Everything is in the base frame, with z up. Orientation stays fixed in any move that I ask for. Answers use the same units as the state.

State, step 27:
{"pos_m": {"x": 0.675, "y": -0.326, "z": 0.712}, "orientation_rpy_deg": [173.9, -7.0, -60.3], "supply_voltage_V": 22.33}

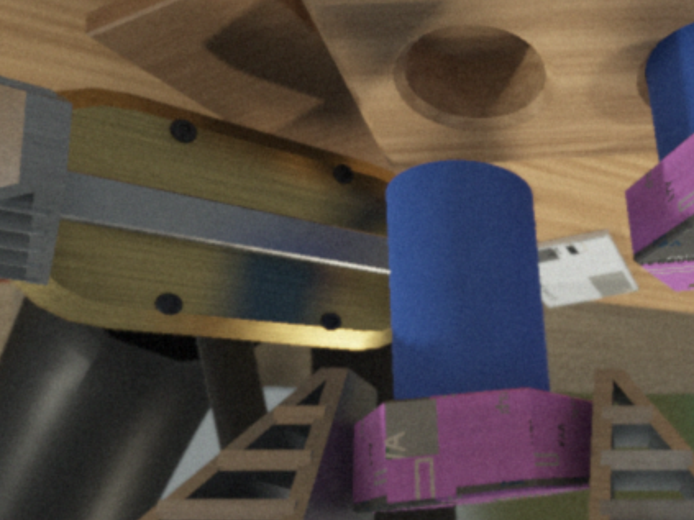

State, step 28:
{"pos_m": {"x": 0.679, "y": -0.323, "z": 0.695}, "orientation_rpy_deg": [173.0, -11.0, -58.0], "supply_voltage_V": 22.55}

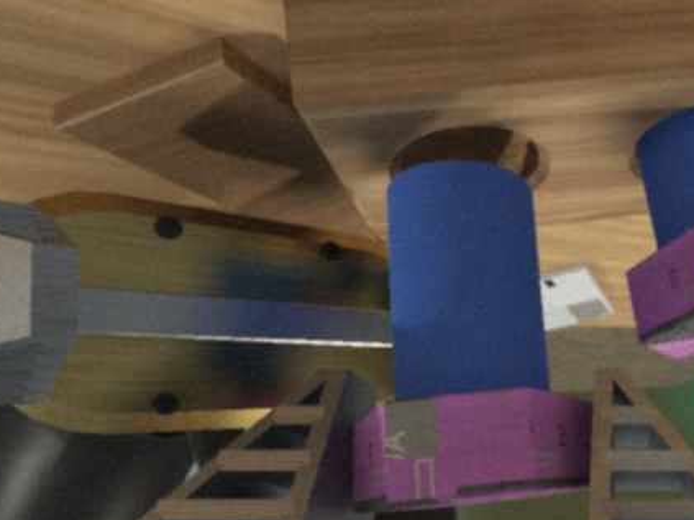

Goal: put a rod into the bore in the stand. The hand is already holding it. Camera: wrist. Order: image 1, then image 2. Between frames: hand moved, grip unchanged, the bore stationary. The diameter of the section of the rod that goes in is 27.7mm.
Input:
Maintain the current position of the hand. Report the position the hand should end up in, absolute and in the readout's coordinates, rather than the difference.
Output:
{"x": 0.679, "y": -0.323, "z": 0.695}
